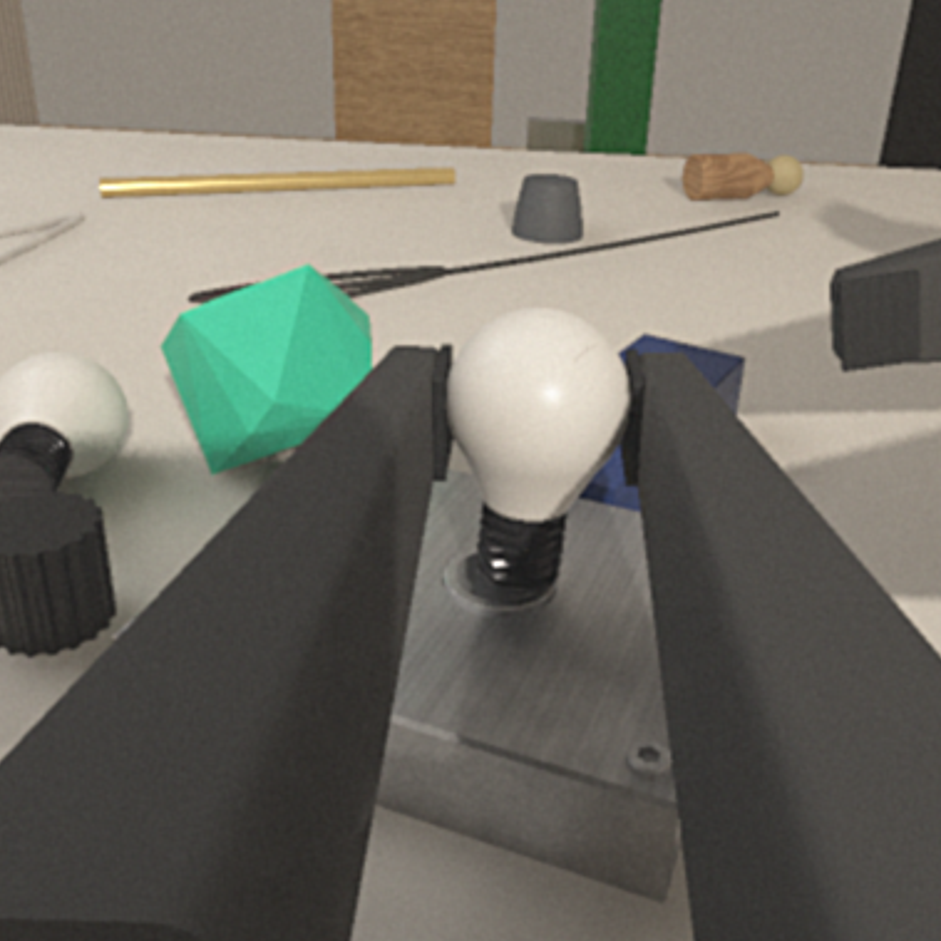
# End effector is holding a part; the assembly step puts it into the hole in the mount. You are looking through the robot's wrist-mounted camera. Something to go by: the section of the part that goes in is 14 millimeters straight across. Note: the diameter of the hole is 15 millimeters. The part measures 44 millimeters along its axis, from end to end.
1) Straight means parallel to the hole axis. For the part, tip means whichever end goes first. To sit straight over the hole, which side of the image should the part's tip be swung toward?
Right
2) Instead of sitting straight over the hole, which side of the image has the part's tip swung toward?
Left
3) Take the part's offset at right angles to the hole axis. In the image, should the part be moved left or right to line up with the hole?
Left
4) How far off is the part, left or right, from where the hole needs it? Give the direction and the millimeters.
2.6 mm right
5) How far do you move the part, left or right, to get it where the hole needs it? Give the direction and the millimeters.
2.6 mm left
